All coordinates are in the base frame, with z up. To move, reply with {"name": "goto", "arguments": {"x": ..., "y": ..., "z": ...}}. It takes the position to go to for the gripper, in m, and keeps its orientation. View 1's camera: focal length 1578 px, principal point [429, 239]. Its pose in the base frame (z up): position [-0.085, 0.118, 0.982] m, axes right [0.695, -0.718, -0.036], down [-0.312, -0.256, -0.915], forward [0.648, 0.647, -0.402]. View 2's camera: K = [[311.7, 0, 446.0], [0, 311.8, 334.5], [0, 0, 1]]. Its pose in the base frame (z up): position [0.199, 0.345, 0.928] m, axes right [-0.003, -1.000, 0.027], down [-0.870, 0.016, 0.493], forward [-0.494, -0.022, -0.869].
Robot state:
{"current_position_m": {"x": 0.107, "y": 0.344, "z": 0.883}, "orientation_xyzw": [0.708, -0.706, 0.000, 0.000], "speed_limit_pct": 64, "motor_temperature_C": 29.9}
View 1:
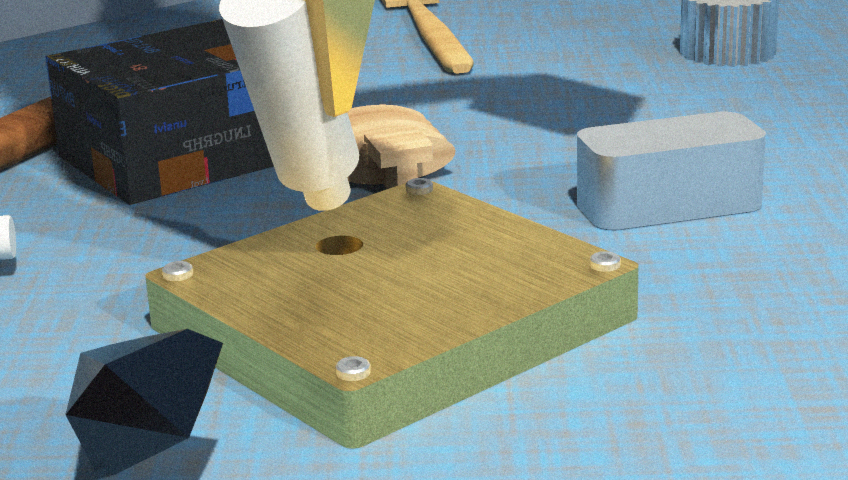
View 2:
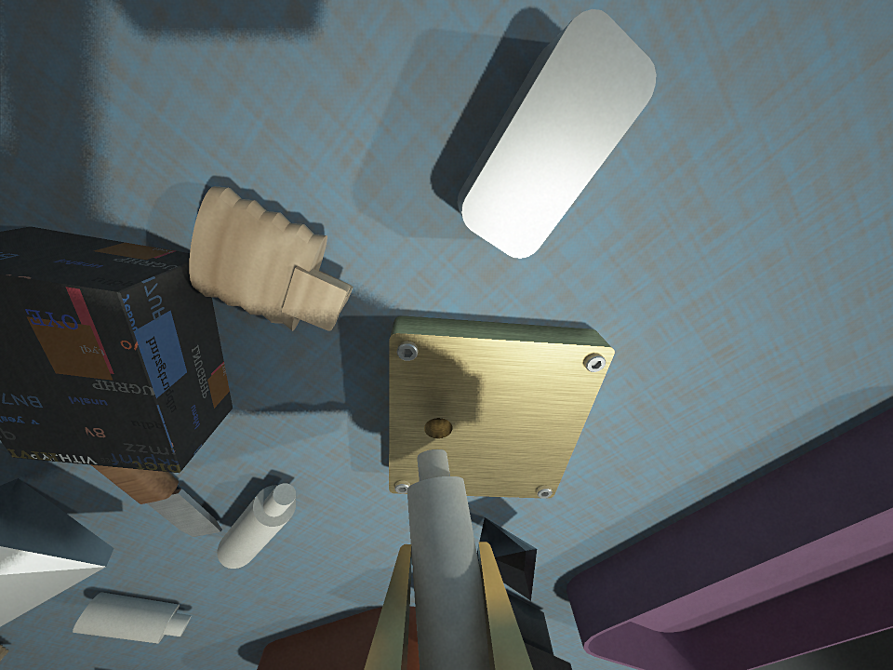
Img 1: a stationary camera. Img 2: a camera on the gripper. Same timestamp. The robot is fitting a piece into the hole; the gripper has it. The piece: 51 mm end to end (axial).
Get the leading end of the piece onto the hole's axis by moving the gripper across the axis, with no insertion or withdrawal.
{"name": "goto", "arguments": {"x": 0.107, "y": 0.342, "z": 0.883}}
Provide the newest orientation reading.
[0.708, -0.706, 0.000, 0.000]
